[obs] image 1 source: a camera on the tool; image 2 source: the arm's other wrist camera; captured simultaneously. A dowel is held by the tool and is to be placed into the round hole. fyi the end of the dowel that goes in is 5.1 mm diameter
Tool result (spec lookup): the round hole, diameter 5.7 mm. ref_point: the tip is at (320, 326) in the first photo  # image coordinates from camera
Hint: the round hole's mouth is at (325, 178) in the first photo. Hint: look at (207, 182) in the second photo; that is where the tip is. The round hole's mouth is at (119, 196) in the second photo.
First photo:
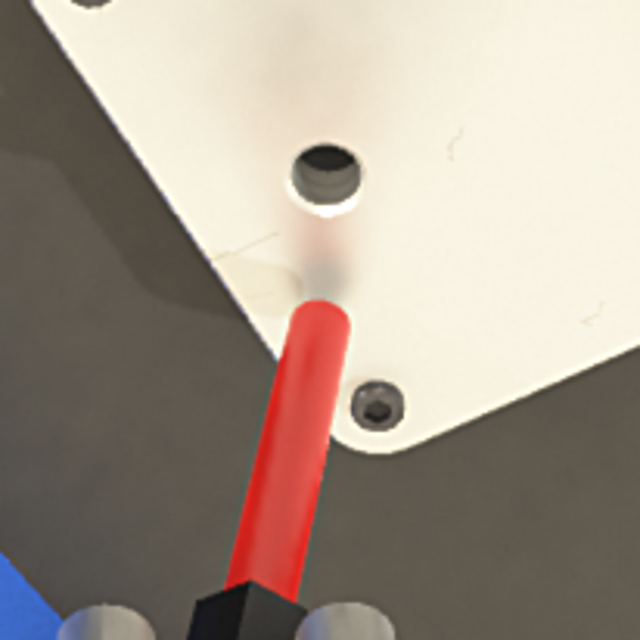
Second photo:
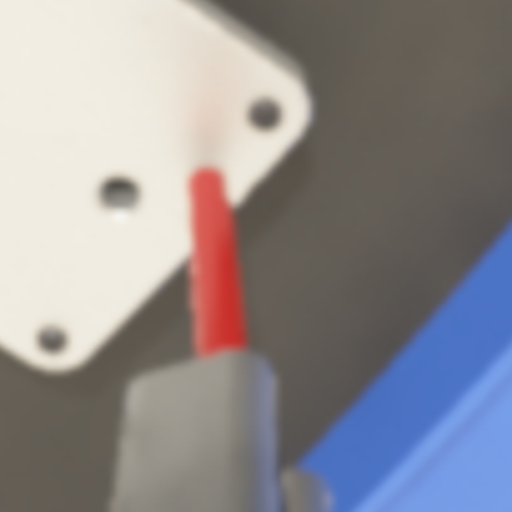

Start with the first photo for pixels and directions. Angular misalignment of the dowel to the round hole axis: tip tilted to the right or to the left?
right
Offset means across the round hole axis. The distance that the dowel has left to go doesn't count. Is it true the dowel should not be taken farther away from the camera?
Yes
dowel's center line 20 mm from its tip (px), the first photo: (287, 469)
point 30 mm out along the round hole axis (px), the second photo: (107, 335)
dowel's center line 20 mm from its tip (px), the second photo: (215, 282)
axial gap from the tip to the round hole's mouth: 3 mm
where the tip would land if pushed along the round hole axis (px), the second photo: (206, 169)
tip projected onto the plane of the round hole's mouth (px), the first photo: (321, 303)
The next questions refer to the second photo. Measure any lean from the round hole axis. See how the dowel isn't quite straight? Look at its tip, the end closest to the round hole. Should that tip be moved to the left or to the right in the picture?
Right
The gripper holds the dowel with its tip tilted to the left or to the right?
The tip is tilted to the left.
